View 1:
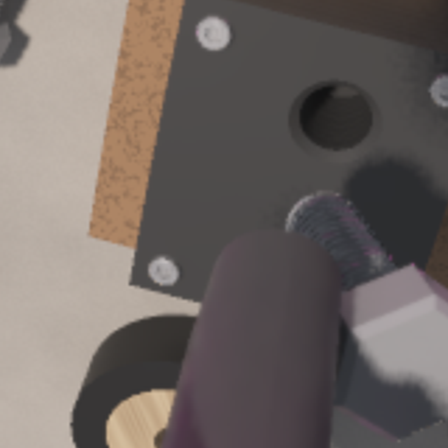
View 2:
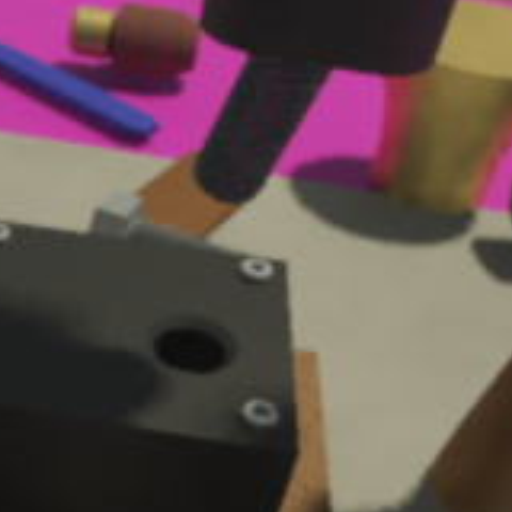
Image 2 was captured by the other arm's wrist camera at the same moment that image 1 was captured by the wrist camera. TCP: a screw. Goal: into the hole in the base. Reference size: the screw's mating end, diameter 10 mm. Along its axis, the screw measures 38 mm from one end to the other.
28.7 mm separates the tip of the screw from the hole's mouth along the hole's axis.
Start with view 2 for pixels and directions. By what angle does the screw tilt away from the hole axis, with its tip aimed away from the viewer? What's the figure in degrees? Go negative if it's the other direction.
+15

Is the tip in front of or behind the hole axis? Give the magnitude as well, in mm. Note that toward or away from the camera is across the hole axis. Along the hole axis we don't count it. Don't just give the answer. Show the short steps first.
View 2: tip at (225, 178), hole at (191, 342)
View 1: tip at (321, 224), hole at (335, 122)
Let g be the gap along the axis, d the offset away from view 2's camera, and s the offset to the right in view 2
s ≈ -0.3 mm
In view 2 it looks 22.6 mm out along the axis: 0.79 g + 0.62 d = 22.6
In view 1 it looks -0.1 mm across the axis (right is positive): -0.97 d + 0.22 s = -0.1
Solving: g = 28.6 mm, d = 0.0 mm
Answer: 0.0 mm

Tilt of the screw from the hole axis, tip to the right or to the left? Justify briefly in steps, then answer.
Tip at (225, 178)
20 mm back along its center line: (287, 67)
If it were straight, that would be at (257, 35)
The difference has a component of 36.0 px to the right
At about 8.47 px/mm, that's 36.0 / 8.47 = 4.3 mm
Its back end leans asin(4.3 / 20) = 12° that way, so its tip points to the left
Answer: left
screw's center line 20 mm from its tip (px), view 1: (366, 296)
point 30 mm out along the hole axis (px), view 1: (322, 227)
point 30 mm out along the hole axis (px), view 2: (229, 170)
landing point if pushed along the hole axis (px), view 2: (189, 342)
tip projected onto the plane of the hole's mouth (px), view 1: (334, 124)
